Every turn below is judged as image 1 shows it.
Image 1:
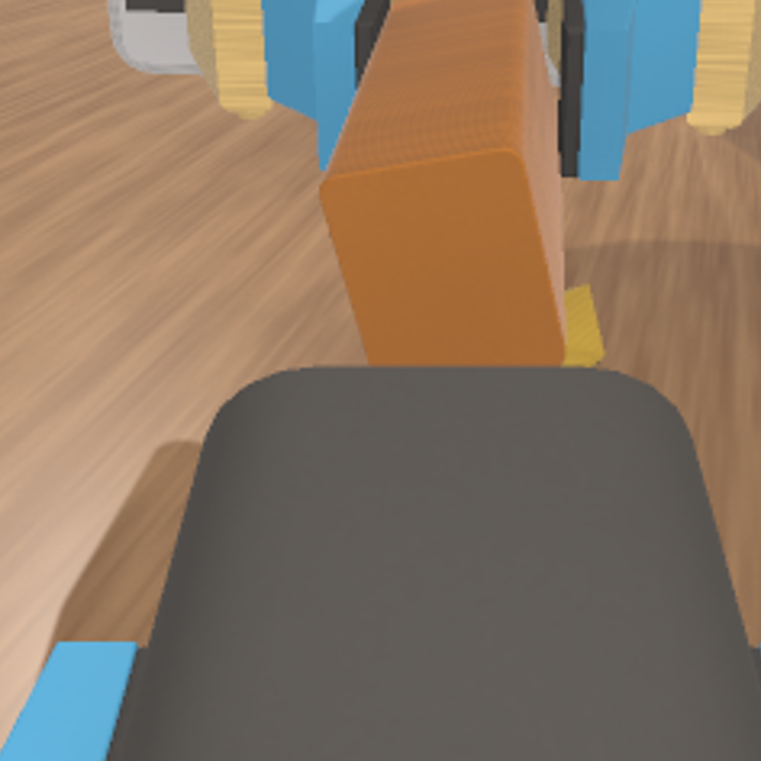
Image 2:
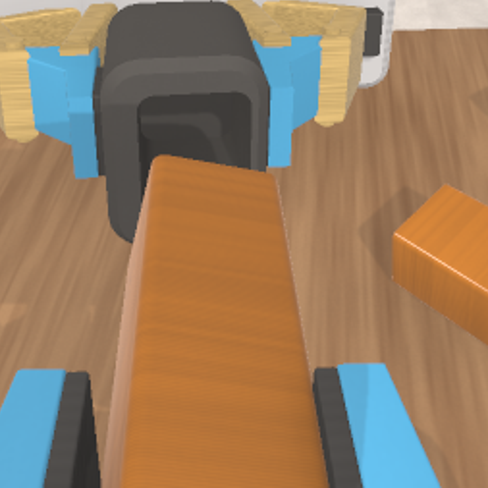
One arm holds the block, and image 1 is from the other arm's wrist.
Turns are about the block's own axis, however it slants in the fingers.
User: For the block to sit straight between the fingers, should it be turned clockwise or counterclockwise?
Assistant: clockwise
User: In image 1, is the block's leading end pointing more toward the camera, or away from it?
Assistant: toward
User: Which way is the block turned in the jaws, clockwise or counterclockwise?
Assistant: counterclockwise
